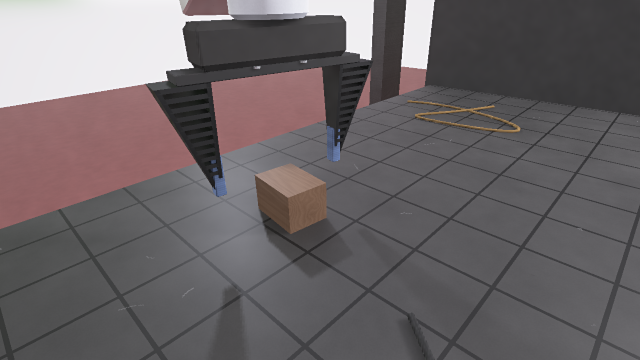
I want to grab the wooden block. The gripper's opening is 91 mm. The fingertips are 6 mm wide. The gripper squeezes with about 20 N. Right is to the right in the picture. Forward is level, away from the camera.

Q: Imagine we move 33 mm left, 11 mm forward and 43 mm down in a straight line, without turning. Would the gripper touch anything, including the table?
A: Yes.
